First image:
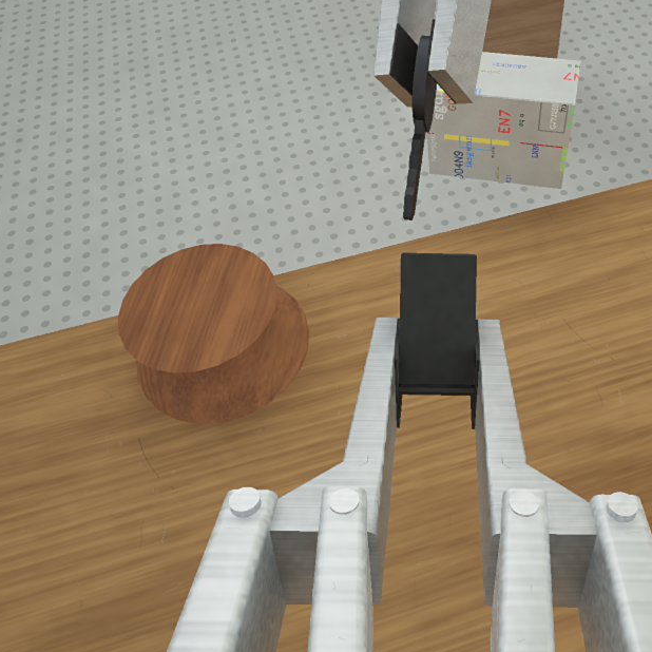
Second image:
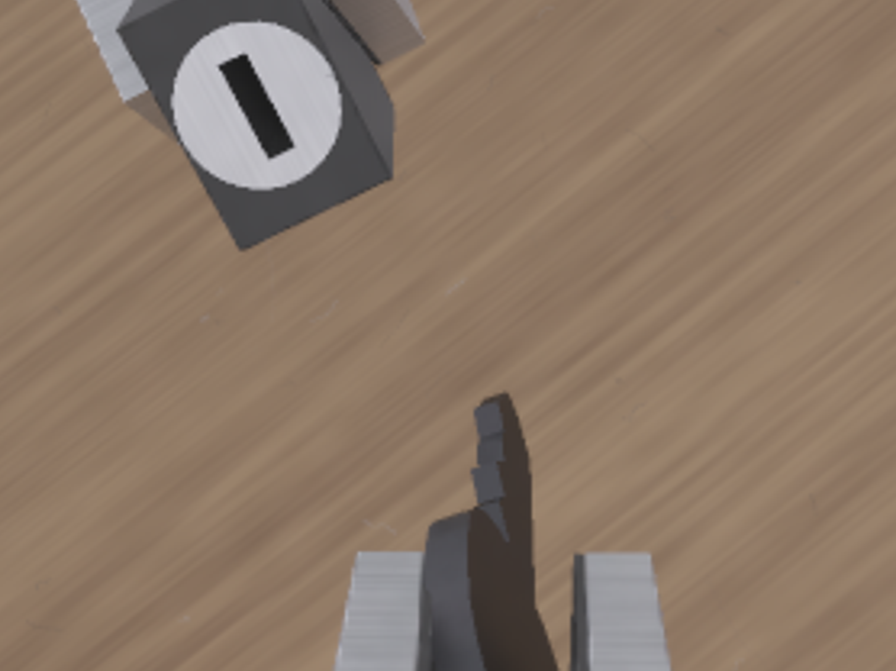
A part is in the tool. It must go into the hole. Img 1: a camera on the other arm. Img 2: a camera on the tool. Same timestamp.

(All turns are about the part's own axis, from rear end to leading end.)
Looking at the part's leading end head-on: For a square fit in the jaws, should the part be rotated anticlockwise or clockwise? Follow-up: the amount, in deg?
21° anticlockwise

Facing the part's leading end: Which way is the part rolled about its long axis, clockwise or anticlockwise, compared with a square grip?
clockwise

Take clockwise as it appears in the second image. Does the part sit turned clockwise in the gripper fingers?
no

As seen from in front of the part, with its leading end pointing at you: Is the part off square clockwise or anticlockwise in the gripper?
clockwise
